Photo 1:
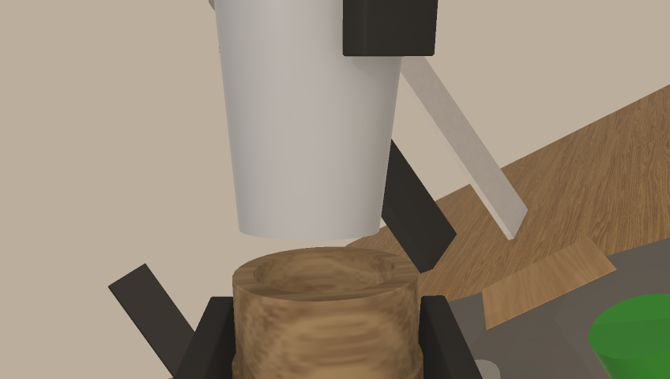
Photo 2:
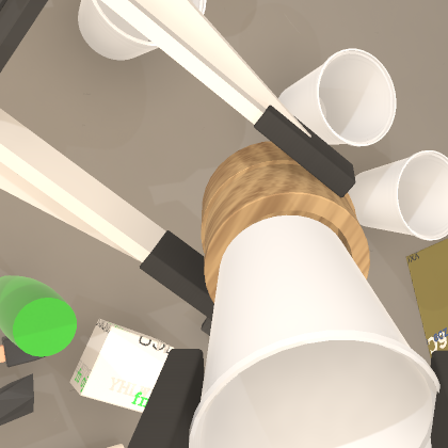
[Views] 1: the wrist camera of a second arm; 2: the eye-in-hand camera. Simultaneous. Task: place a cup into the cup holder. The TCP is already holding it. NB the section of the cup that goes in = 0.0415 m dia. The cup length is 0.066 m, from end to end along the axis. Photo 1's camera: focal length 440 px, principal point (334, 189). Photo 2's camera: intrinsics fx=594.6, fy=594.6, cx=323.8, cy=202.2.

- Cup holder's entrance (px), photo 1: (325, 268)
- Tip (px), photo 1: (309, 228)
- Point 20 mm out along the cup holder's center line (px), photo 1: (323, 206)
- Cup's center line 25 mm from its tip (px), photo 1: (310, 144)
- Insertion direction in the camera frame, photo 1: [0.03, 0.99, 0.11]
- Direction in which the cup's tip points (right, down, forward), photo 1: [-0.02, 1.00, 0.06]
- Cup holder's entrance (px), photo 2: (289, 269)
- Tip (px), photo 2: (284, 271)
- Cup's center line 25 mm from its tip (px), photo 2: (295, 321)
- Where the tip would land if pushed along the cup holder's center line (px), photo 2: (279, 249)
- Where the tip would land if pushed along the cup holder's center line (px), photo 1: (311, 276)
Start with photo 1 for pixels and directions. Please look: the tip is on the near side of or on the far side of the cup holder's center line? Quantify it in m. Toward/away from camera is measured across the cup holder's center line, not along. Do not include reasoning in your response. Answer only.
0.007 m to the near side
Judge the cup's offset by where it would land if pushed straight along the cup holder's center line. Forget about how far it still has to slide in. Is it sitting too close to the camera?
Yes
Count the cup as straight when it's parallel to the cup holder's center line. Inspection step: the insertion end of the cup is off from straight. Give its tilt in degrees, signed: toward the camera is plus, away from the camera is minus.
3°
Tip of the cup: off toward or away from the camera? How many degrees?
Toward, 3°
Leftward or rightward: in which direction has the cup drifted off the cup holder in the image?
Leftward
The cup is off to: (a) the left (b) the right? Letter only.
a
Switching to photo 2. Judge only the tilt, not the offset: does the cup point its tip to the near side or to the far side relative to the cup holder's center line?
Near side
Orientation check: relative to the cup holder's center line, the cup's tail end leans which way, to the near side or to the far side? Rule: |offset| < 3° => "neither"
Far side
